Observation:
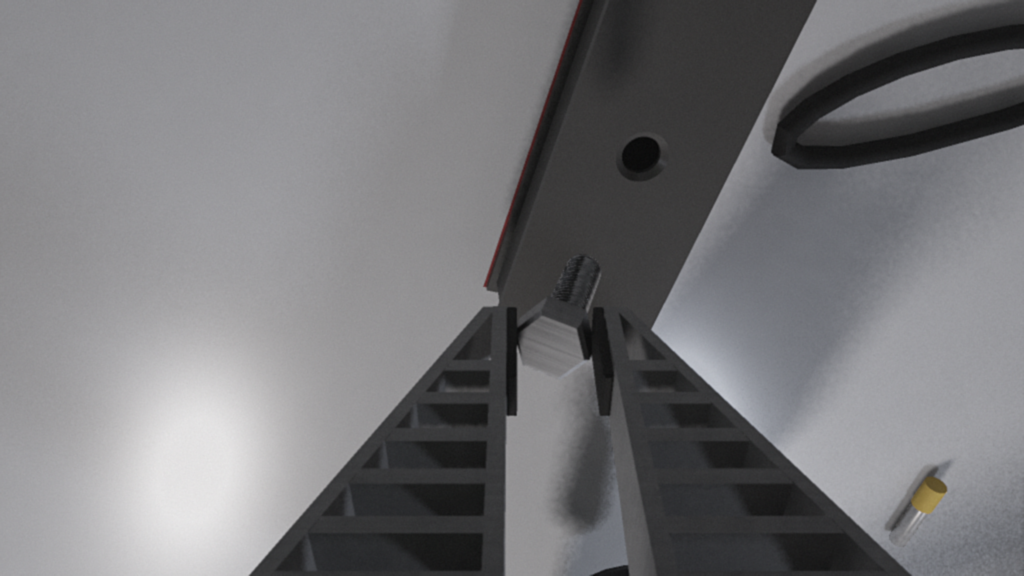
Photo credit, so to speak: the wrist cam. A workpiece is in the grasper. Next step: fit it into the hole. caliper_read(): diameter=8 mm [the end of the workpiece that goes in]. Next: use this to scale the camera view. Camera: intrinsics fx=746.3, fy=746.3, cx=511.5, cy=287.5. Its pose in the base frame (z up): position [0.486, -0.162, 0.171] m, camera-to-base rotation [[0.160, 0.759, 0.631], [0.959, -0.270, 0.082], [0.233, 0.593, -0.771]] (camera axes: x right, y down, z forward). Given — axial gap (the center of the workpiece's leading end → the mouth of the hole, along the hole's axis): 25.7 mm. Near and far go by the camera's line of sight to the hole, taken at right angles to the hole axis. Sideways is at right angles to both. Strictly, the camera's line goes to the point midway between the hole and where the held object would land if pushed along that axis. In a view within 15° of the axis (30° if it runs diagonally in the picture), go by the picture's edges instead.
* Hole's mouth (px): [642, 157]
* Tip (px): [583, 270]
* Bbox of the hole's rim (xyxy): [622, 138, 662, 175]
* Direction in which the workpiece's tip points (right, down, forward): [0.26, -0.42, 0.87]
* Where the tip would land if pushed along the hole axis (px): [565, 212]
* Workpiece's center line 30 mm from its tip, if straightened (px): [611, 361]
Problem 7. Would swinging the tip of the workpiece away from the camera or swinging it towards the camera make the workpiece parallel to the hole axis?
Towards
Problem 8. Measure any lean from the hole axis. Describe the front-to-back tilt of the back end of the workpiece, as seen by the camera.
Leaning toward the camera
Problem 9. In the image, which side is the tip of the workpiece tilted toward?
Right
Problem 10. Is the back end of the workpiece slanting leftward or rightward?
It slants leftward.
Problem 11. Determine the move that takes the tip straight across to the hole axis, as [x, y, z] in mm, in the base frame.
[-10.6, 19.5, 1.9]
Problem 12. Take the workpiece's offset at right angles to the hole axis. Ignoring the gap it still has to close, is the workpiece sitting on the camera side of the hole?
No
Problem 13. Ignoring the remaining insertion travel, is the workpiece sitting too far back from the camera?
Yes.
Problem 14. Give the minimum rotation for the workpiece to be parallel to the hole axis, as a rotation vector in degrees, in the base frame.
[-18, 12, 0]
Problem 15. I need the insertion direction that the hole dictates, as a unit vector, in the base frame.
[0.07, 0.13, -0.99]
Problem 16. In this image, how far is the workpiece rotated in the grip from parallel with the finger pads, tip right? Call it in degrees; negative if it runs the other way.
+15
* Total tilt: 22°
